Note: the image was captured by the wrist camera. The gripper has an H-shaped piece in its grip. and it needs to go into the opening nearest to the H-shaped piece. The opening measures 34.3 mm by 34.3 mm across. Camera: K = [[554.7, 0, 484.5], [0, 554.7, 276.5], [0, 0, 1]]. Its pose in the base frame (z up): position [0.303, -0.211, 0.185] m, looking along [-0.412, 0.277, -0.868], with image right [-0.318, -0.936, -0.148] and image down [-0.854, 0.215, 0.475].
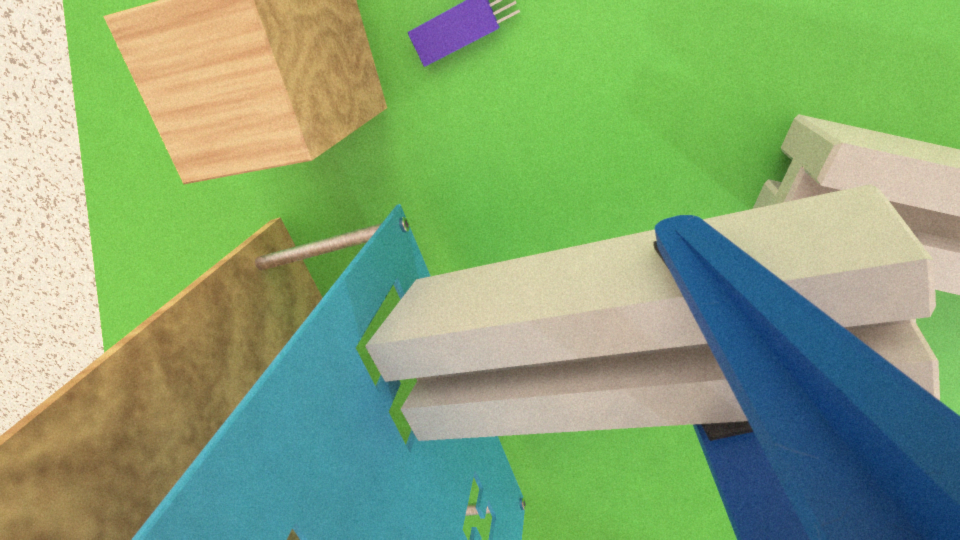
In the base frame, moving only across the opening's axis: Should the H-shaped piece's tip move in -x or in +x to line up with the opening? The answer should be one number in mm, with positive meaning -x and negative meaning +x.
0.0

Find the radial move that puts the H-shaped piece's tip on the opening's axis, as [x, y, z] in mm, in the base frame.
[0.0, 0.0, 0.7]

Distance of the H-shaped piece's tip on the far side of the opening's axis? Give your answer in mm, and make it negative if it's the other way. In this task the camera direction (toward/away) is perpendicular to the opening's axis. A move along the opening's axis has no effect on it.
0.6

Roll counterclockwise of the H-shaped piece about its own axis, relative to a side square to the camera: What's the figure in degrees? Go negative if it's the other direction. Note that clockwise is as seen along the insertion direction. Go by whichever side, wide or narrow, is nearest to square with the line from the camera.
34

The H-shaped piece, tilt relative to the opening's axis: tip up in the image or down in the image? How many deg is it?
3° up

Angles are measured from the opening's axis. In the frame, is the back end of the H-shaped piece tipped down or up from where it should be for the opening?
down

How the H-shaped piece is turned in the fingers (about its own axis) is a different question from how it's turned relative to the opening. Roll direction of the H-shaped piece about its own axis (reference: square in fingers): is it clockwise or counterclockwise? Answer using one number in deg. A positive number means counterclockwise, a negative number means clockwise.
1

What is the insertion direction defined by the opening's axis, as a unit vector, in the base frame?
[0.00, 1.00, 0.00]

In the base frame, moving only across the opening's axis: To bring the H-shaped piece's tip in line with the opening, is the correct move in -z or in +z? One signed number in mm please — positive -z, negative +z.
-0.7

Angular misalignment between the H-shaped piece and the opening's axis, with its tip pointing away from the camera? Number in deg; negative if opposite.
9

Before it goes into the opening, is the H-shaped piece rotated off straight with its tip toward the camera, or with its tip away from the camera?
It's rotated with its tip away from the camera.

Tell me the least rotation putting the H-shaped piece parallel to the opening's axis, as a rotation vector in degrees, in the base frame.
[9, 0, -3]

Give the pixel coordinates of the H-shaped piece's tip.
(413, 357)

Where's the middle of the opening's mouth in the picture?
(403, 360)

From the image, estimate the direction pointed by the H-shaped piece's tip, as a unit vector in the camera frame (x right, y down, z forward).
[-0.89, 0.18, 0.43]

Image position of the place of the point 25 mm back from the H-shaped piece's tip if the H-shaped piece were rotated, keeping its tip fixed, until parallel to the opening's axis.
(495, 341)

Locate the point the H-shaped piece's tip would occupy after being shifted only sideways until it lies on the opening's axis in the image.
(413, 358)

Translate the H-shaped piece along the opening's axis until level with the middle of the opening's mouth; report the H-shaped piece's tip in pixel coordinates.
(403, 359)
